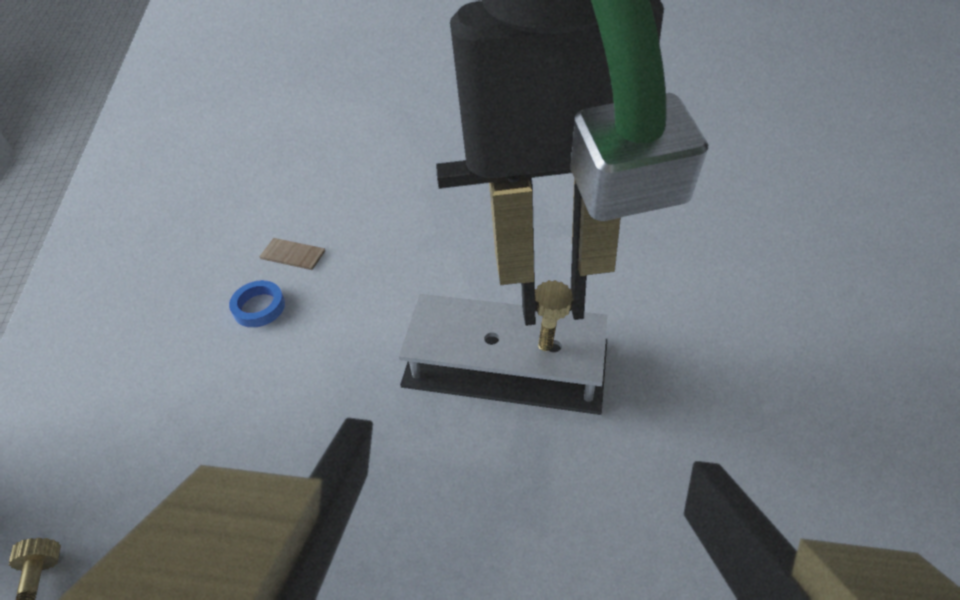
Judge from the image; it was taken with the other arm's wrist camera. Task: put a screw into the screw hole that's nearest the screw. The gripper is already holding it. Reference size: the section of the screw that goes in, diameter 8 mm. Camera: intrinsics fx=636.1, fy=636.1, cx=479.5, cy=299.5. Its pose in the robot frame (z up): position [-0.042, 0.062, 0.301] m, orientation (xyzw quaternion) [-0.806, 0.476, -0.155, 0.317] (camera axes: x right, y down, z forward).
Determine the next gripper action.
Tilt the screw's top 4° left, pivoting on its tip. Shift the screw 4.5 mm right and 1.1 mm to the far side. Then guide it straight in.

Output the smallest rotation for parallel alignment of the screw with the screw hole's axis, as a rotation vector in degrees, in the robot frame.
[-4, 0, 0]

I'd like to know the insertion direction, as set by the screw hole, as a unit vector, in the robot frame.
[0.00, 0.00, -1.00]

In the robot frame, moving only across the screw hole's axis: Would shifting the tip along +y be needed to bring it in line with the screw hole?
no

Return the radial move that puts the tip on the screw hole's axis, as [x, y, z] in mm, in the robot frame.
[2.8, -3.7, 0.0]

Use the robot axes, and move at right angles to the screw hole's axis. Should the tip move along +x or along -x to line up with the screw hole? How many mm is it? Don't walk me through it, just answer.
+x, 2.8 mm
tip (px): [545, 345]
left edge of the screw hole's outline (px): [545, 345]
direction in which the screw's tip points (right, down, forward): [-0.02, 0.63, 0.77]
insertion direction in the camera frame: [0.05, 0.66, 0.75]
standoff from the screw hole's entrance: 1.5 mm
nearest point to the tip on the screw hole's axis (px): [553, 344]
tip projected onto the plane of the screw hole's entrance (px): [545, 347]
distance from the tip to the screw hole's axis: 4.6 mm
